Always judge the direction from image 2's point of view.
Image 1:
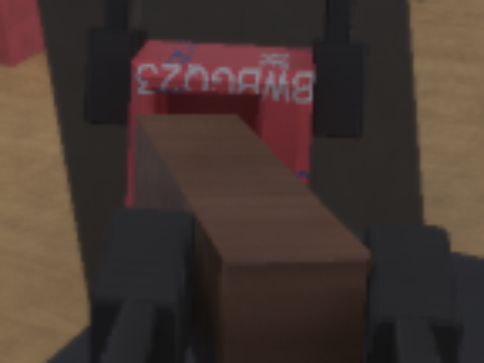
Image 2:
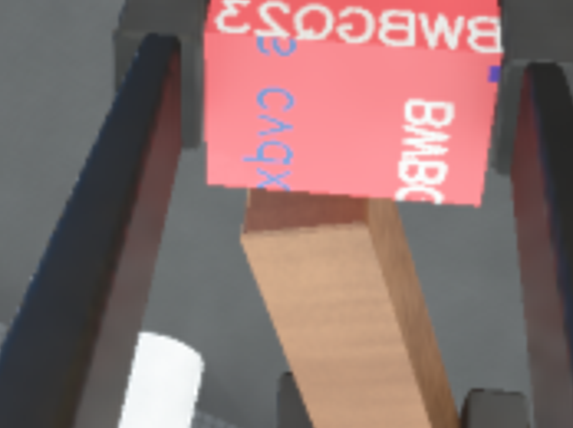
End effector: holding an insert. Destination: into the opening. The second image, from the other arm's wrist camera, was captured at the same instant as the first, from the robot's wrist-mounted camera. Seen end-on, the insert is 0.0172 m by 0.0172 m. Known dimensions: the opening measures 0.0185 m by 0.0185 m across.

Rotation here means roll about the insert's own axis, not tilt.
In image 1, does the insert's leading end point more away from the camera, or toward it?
away
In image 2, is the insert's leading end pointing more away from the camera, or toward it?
toward
